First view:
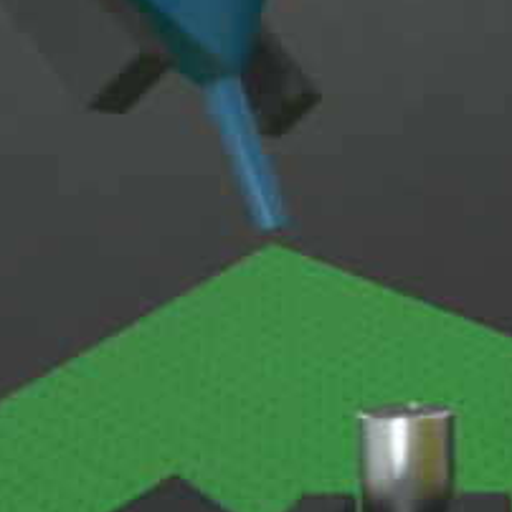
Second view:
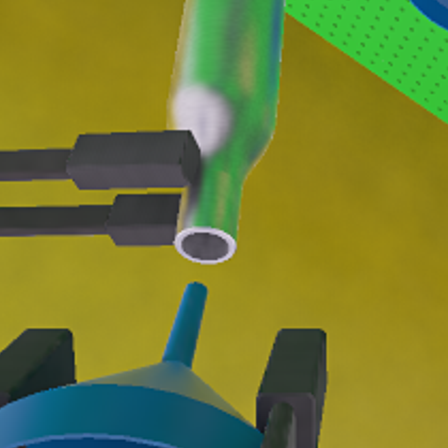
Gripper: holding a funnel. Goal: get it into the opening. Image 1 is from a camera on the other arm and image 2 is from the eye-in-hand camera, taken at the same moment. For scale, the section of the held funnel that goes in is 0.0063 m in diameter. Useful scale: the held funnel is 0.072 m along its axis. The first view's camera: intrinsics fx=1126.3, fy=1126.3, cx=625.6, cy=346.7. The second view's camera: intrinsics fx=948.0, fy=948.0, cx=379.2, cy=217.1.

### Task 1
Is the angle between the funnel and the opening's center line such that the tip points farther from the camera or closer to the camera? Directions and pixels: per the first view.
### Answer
Closer
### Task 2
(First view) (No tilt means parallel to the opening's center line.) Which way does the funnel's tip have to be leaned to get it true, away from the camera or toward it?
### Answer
Away
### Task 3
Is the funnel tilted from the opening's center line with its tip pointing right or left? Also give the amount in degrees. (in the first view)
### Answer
Right, 17.9°
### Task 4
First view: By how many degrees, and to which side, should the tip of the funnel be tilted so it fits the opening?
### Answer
17.9° to the left
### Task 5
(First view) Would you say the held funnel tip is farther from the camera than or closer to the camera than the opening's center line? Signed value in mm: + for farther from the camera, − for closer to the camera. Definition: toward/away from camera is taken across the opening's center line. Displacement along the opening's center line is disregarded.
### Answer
+15.1
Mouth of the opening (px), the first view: (406, 410)
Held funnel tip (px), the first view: (274, 228)
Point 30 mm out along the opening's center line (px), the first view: (400, 229)
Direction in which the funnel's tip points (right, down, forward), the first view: [0.34, 0.94, 0.04]
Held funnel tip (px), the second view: (196, 291)
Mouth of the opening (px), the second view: (205, 246)
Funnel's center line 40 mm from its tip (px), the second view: (160, 422)
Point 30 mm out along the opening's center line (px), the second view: (192, 347)
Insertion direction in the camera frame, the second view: [-0.01, -0.79, 0.62]
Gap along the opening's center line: 30.5 mm
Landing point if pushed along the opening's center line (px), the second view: (210, 184)
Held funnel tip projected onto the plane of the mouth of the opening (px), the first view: (281, 403)
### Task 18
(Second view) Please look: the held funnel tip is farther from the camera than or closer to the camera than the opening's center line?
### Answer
Closer
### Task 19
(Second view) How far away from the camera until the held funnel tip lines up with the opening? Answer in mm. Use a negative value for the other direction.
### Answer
+25.6
